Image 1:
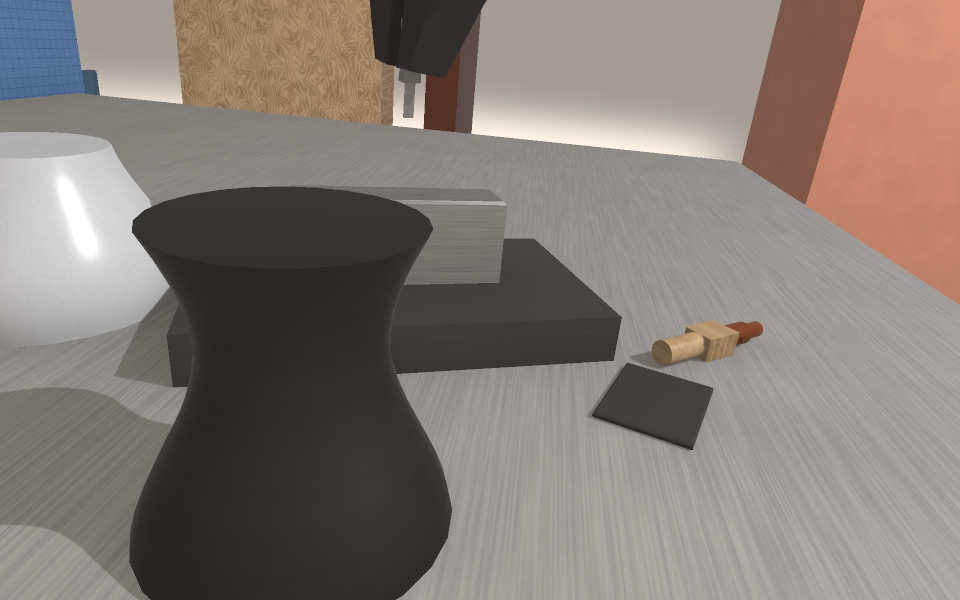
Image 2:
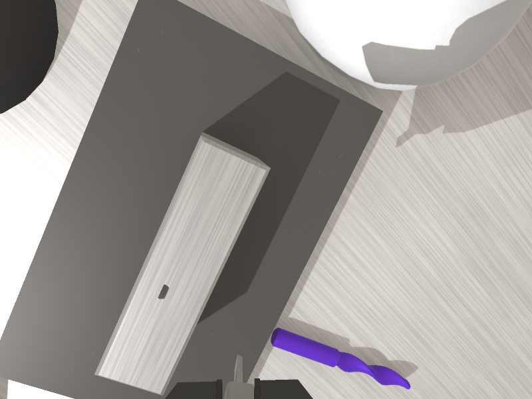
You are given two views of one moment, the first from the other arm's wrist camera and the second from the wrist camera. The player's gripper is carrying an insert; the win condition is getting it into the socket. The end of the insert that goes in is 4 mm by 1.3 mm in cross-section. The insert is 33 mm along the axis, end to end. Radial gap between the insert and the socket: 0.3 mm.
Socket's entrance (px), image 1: (418, 195)
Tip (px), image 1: (407, 117)
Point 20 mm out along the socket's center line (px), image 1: (420, 137)
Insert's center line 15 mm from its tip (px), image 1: (410, 74)
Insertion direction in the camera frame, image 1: [-0.08, 0.92, 0.38]
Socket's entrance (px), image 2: (163, 292)
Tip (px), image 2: (238, 362)
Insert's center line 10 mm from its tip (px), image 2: (238, 390)
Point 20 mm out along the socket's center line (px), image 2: (154, 329)
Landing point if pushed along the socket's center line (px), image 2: (232, 312)
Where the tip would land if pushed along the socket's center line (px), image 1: (405, 182)
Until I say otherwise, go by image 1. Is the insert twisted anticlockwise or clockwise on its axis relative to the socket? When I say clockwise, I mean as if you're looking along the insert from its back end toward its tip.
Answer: Anticlockwise
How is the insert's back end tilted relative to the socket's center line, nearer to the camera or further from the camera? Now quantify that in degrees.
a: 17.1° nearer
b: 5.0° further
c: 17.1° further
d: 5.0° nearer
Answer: d
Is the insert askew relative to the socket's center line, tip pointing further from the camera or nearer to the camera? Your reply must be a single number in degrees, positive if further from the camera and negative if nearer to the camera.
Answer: 5.0
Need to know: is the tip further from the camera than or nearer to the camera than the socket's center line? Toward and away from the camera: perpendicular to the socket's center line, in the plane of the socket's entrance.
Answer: Further
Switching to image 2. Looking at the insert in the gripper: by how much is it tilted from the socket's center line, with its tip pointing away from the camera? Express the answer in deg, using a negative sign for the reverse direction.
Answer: 1.9
